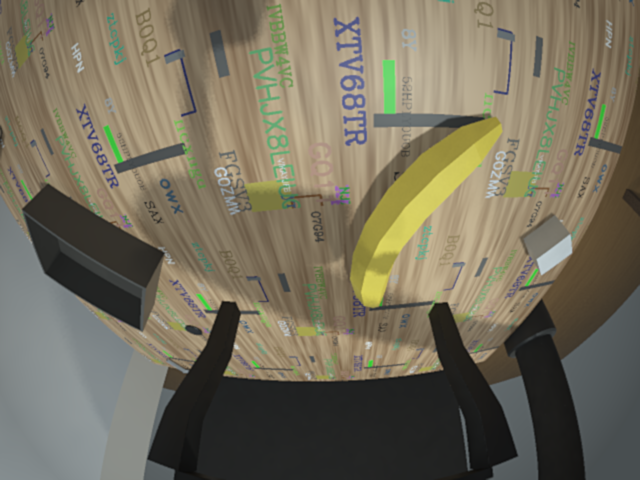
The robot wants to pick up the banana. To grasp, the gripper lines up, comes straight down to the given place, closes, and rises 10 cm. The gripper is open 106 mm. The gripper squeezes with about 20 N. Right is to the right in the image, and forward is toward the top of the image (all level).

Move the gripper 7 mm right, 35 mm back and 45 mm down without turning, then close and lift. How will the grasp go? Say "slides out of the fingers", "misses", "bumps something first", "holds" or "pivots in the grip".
holds

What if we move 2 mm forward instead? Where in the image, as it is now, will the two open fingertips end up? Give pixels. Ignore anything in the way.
(237, 305) and (432, 306)

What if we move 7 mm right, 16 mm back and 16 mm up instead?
(251, 347) and (438, 346)

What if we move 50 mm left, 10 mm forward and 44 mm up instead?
(128, 356) and (346, 386)

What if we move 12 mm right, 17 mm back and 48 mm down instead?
(275, 264) and (422, 265)

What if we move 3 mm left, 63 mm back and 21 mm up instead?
(252, 379) and (402, 380)

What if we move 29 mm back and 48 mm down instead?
(261, 275) and (403, 276)

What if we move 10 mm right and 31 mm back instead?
(265, 334) and (428, 333)

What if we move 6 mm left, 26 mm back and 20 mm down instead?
(245, 303) and (403, 305)
